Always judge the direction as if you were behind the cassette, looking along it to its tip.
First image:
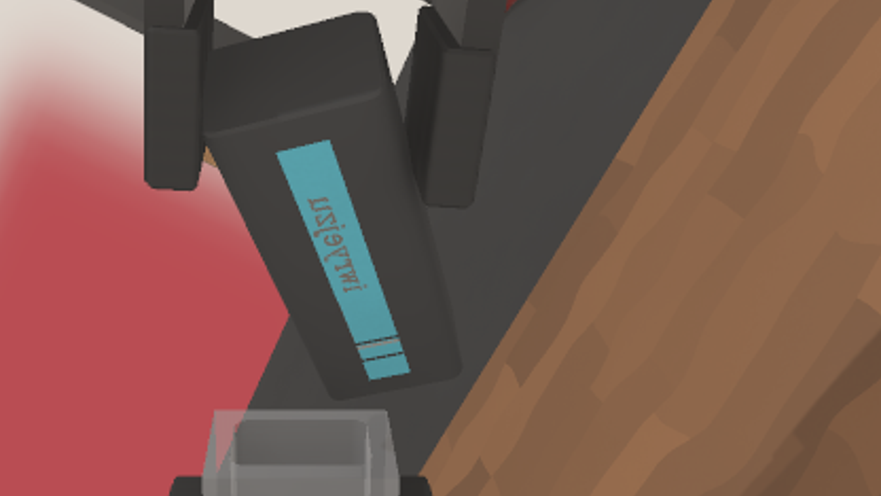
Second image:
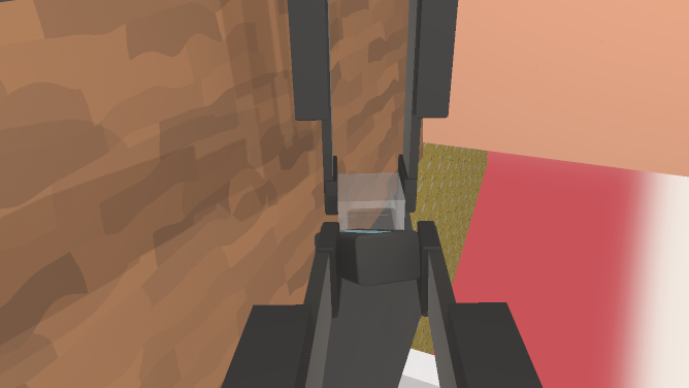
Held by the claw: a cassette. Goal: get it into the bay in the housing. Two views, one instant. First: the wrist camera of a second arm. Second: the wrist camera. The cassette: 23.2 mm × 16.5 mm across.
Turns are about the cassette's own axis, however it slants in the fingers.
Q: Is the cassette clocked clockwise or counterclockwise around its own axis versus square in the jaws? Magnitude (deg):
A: Counterclockwise, 4°
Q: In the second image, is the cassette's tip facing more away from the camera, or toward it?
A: Away
